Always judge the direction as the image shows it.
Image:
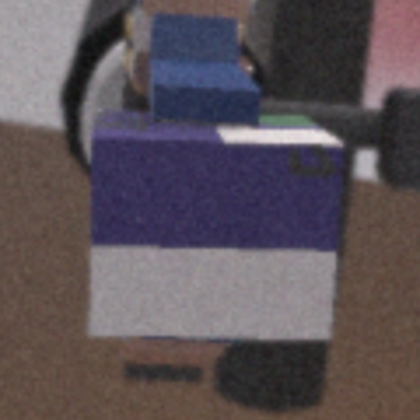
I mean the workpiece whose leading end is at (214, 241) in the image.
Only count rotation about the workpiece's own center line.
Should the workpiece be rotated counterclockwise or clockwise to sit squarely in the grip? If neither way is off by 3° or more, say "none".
none
